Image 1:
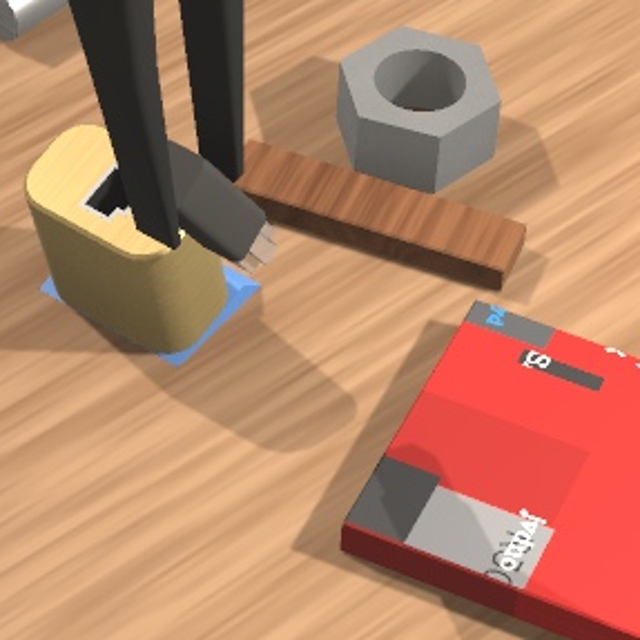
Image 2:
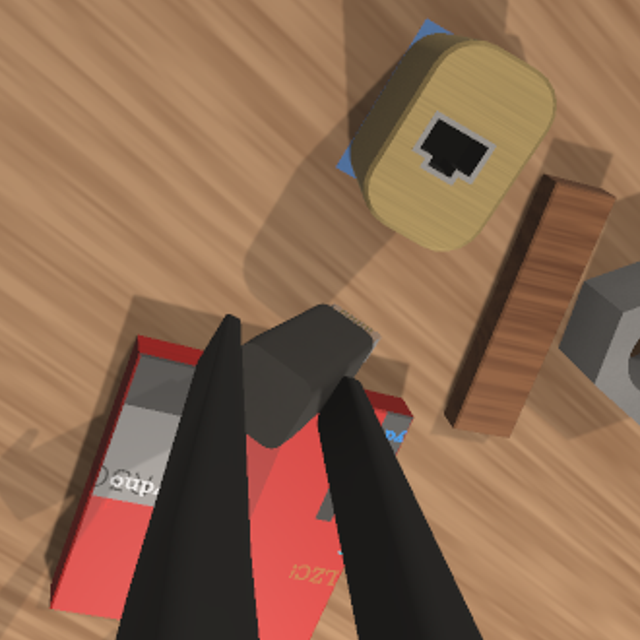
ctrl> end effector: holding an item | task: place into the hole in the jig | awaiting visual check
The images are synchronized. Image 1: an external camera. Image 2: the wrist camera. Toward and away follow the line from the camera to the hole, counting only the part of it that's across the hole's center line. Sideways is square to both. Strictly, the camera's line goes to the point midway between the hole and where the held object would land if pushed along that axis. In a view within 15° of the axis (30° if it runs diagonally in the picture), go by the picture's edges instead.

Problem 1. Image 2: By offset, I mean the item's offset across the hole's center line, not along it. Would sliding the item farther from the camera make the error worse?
Yes
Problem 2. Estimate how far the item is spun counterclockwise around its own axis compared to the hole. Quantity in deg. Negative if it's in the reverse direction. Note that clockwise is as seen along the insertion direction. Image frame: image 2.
0
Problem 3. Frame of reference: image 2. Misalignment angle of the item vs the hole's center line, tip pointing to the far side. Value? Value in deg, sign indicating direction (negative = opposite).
18
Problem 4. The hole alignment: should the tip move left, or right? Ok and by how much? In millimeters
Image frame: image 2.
36 mm right
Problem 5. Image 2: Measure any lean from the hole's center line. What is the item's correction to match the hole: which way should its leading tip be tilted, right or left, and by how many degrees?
Left, 11 degrees
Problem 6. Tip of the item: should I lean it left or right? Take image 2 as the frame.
Left.
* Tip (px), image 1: [254, 246]
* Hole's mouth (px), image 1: [112, 192]
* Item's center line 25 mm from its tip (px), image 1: [218, 216]
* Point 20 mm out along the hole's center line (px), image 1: [98, 142]
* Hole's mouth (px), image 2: [454, 147]
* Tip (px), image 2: [350, 332]
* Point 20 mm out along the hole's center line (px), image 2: [474, 165]
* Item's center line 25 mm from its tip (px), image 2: [317, 355]
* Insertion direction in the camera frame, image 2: [0.06, -0.24, 0.97]
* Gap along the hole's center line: 10 mm
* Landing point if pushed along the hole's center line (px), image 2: [347, 315]
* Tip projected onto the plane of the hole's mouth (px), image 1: [258, 270]
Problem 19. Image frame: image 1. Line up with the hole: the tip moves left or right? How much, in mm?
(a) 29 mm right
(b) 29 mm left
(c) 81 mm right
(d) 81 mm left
b
